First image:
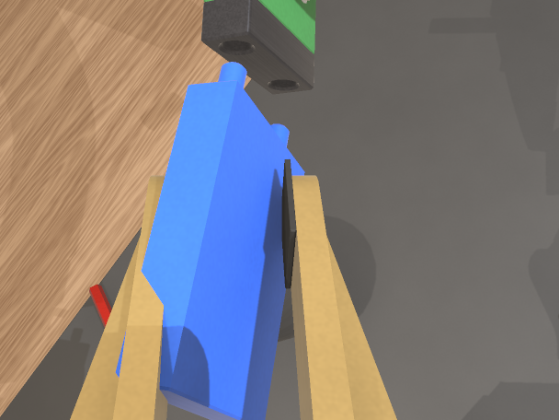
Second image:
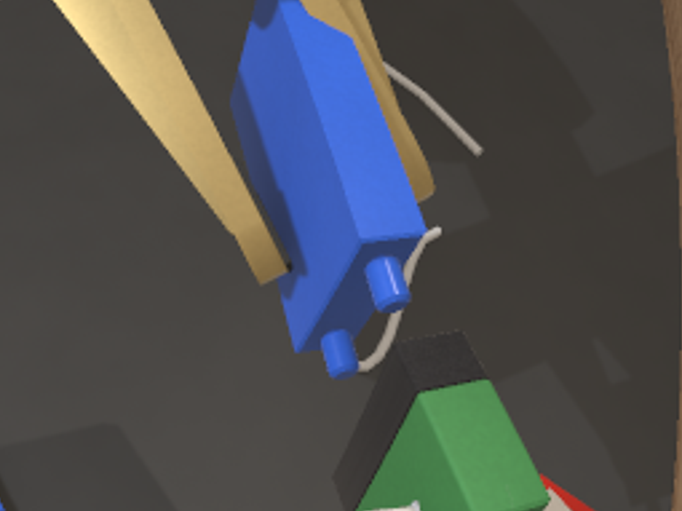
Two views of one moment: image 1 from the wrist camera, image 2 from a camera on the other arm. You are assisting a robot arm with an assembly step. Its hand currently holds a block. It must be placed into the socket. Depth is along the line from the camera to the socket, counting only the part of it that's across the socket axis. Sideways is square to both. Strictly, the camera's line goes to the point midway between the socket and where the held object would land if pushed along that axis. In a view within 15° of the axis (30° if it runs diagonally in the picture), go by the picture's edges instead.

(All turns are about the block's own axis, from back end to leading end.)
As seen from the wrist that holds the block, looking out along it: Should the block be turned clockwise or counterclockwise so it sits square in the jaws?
clockwise

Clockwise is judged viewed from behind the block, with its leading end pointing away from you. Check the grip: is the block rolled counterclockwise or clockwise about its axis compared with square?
counterclockwise

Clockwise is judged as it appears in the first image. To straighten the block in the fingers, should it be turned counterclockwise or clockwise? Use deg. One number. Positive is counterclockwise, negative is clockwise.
-25

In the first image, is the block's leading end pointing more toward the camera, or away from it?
away
